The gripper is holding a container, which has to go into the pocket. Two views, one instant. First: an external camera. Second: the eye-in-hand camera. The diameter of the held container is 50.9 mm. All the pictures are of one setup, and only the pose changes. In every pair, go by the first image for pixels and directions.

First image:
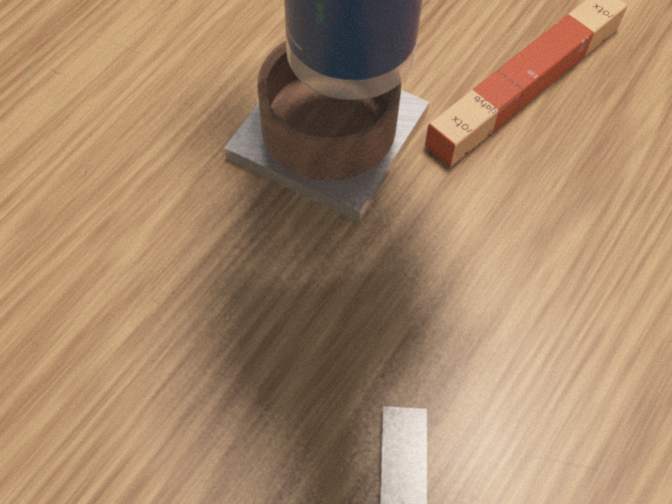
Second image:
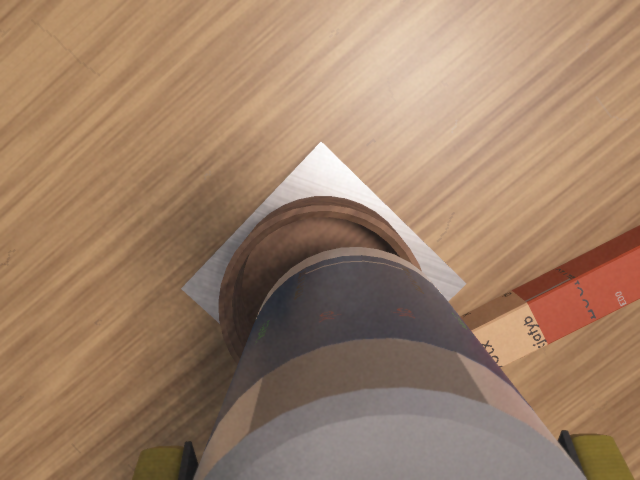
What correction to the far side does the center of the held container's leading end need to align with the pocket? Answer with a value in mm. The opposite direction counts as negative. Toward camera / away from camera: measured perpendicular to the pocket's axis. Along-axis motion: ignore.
1

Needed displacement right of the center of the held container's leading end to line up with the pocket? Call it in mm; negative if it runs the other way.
-8

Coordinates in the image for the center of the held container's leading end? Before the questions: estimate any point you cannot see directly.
[350, 53]

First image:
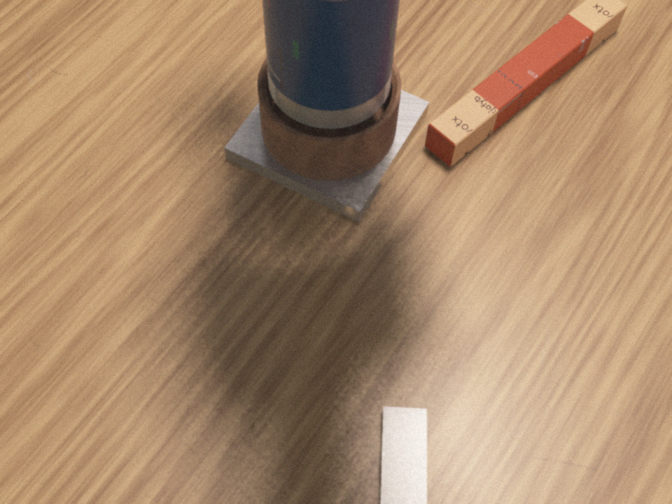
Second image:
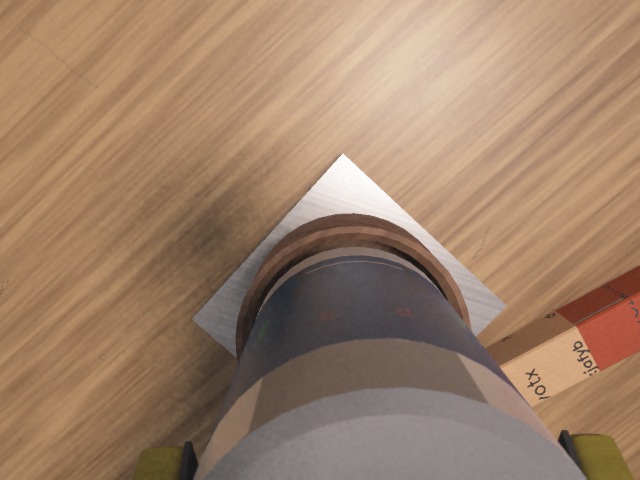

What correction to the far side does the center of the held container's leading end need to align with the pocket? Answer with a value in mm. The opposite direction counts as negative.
0

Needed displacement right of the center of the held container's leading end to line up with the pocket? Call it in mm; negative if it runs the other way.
0

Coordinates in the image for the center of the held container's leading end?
[329, 82]

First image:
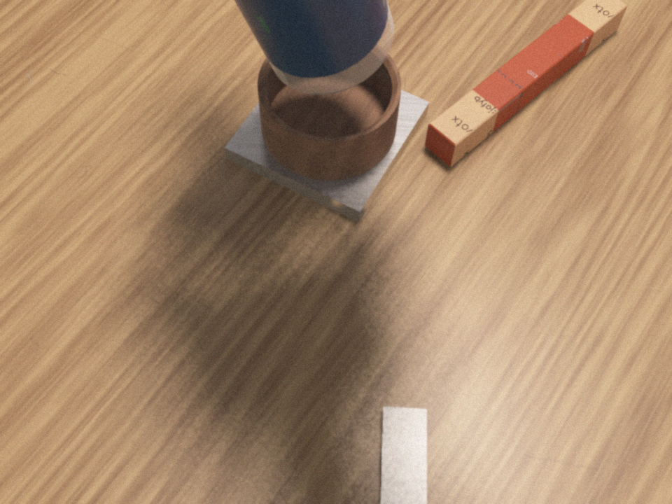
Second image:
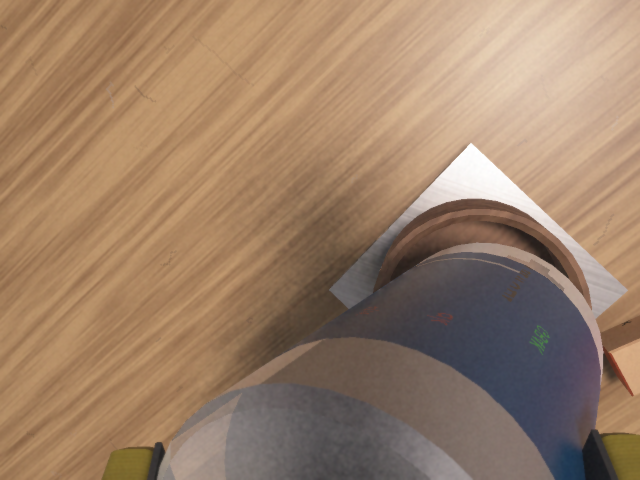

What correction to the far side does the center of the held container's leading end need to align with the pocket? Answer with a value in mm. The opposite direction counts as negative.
0

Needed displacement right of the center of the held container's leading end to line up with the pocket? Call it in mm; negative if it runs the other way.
-1

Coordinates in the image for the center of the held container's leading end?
[331, 42]

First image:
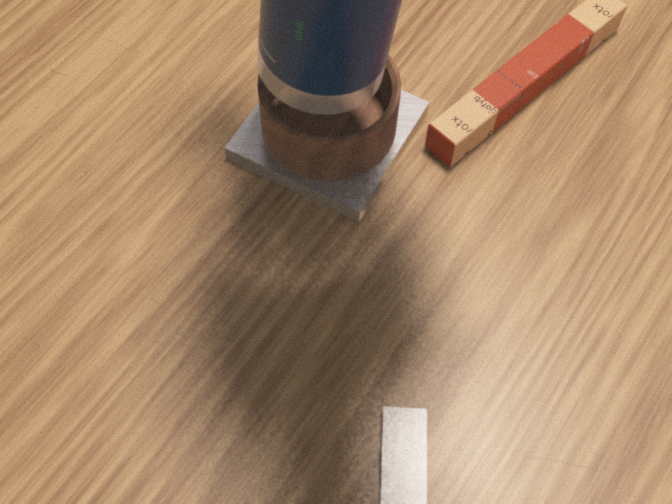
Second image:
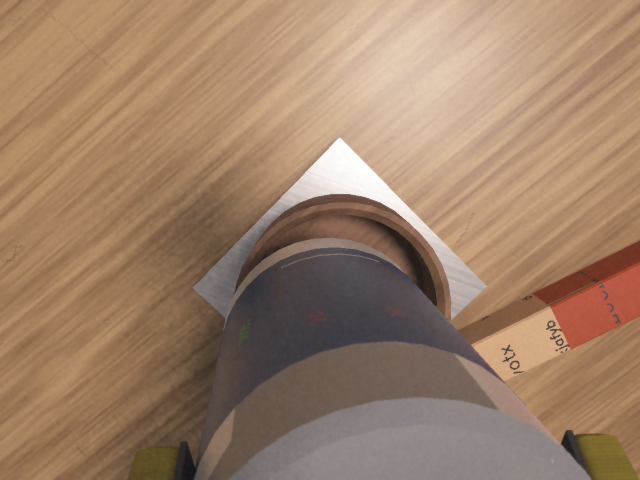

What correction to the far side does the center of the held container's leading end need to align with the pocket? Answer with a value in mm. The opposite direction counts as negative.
3

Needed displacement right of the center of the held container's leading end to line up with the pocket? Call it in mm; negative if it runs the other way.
4

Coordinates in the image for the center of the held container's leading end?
[320, 66]

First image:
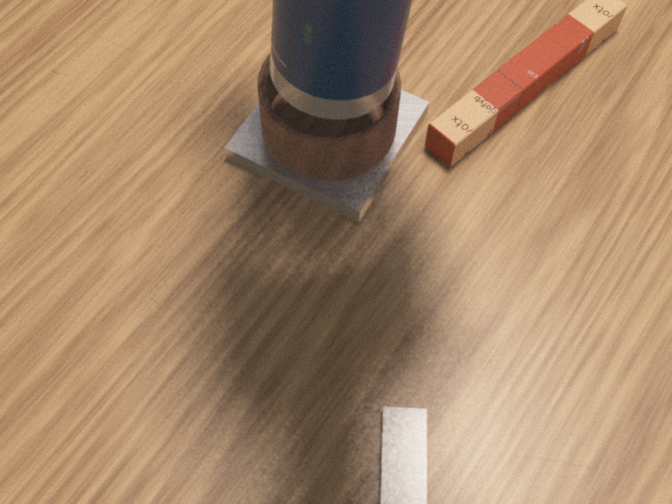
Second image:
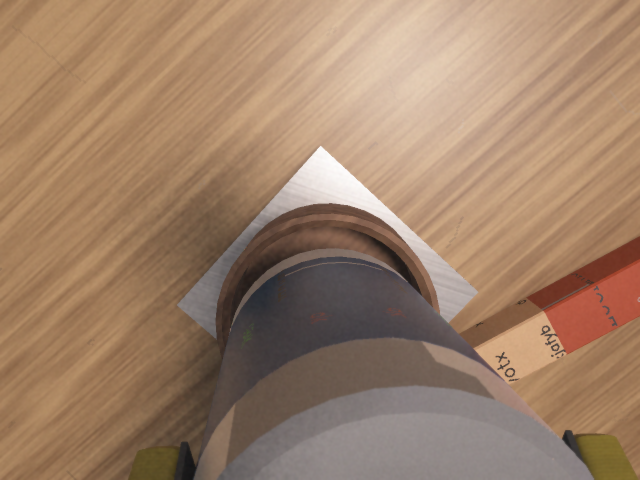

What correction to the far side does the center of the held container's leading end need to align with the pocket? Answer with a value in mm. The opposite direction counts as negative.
2

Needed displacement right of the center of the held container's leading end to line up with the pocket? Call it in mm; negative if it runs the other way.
-1

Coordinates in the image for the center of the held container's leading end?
[332, 73]
